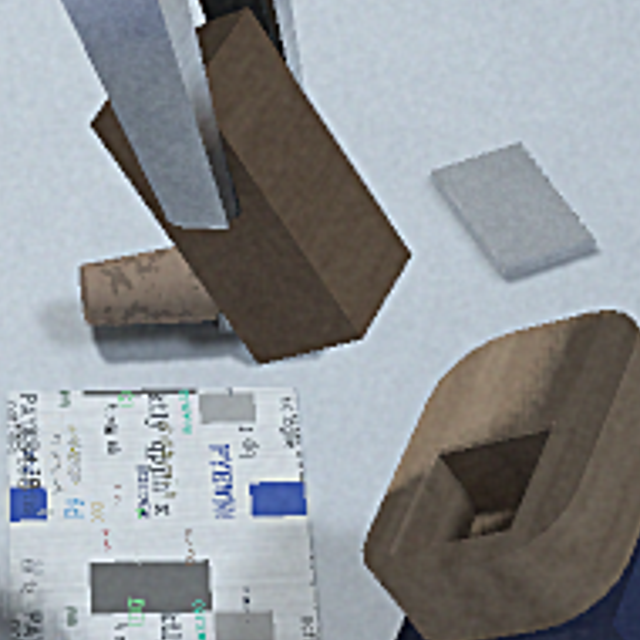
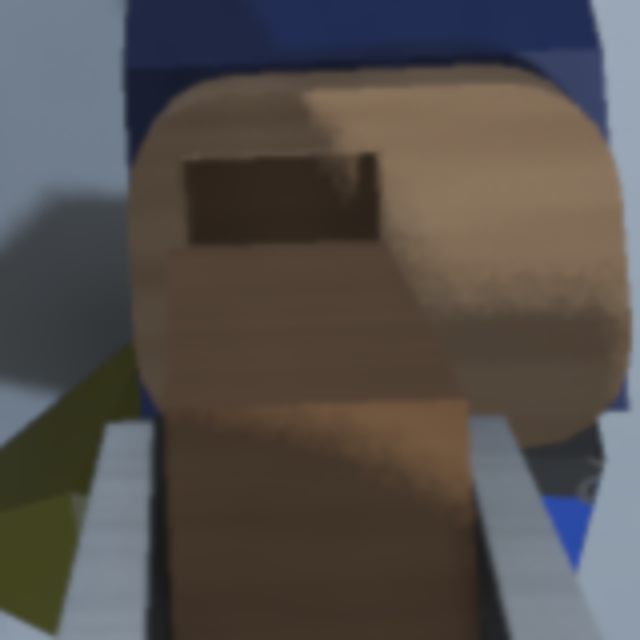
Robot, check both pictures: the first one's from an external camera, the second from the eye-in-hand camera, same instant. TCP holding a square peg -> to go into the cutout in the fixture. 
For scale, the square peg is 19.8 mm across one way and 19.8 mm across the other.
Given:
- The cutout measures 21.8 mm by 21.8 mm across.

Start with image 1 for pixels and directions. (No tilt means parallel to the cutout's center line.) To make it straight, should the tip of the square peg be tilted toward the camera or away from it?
The tip should be tilted 3° away from the camera.
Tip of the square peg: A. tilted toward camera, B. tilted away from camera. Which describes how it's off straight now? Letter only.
A
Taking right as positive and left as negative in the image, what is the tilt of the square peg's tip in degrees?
-3°
